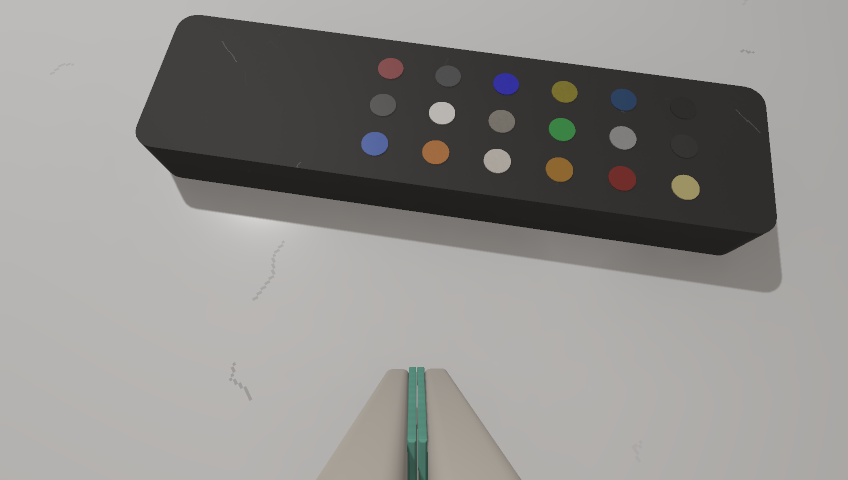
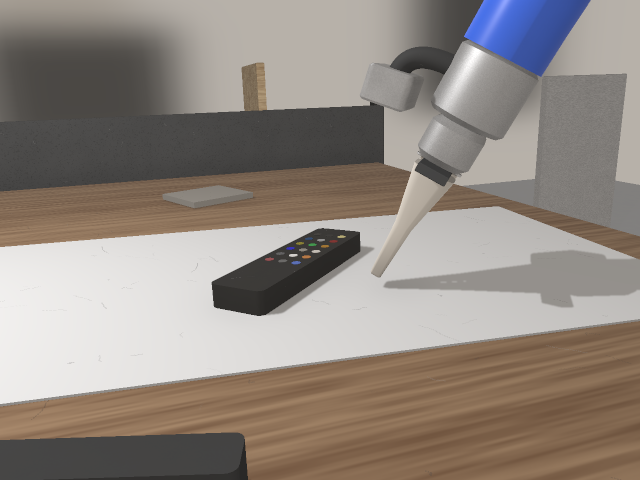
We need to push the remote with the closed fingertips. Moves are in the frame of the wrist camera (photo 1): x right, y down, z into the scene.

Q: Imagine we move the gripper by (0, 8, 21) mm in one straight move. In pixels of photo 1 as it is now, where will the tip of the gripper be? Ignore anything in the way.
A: (416, 388)

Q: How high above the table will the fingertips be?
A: -12 mm

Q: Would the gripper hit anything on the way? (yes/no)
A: yes
